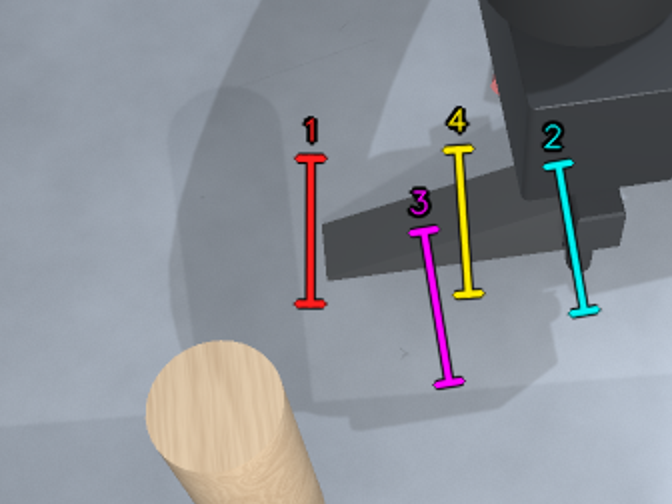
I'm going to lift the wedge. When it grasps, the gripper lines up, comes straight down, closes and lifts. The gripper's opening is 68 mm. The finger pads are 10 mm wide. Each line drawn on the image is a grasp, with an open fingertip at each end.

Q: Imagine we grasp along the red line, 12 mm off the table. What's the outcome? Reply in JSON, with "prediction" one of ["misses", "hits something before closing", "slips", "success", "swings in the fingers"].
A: {"prediction": "misses"}
